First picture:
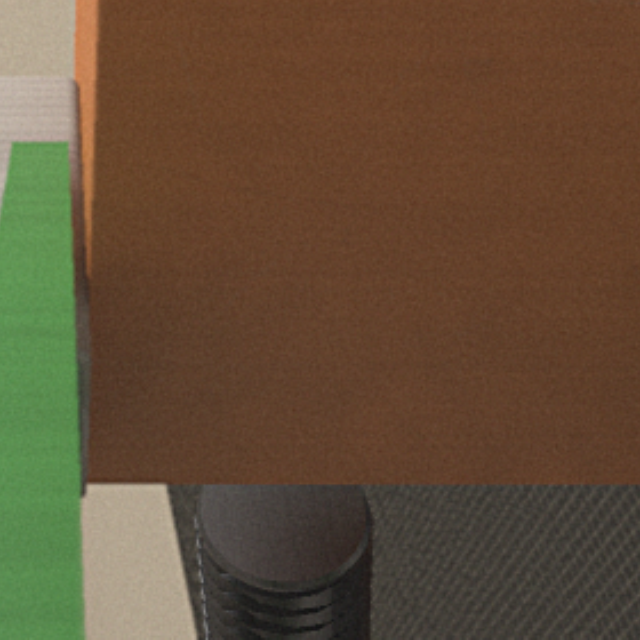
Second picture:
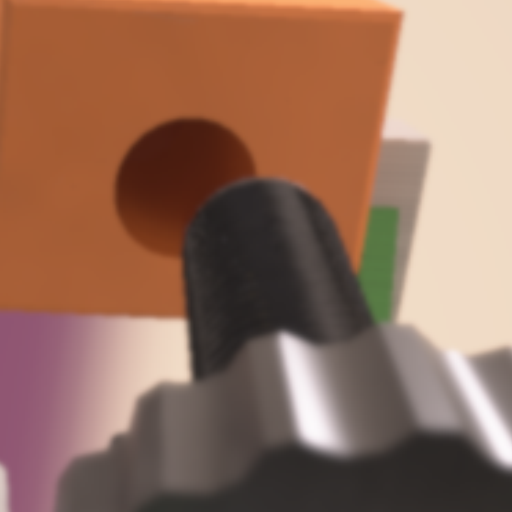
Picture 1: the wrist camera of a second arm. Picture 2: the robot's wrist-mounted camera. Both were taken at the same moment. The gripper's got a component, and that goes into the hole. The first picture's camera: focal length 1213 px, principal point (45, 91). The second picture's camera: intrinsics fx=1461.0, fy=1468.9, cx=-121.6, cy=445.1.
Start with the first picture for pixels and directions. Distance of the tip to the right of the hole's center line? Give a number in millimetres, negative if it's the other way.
-4.4
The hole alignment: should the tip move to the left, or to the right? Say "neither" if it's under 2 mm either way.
right
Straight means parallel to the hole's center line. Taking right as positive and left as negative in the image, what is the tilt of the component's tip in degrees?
-8°
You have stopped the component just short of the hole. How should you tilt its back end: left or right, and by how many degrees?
Left, 8°
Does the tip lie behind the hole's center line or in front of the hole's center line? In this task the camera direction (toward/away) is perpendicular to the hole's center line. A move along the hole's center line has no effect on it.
in front
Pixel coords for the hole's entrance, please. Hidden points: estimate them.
(366, 313)
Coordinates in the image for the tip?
(282, 509)
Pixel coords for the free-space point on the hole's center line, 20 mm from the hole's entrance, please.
(337, 446)
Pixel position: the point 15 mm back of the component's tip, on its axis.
(285, 590)
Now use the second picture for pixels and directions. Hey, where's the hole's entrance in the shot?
(185, 189)
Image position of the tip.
(258, 248)
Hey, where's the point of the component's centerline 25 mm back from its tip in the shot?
(273, 314)
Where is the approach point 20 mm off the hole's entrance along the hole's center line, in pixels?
(208, 224)
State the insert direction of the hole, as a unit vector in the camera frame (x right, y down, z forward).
[0.04, -0.40, 0.92]
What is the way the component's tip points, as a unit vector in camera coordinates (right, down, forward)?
[0.16, -0.42, 0.89]
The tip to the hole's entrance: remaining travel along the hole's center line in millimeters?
30.6 mm
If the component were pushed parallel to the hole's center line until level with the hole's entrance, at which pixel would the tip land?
(216, 192)
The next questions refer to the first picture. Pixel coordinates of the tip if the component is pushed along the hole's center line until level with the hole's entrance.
(318, 315)
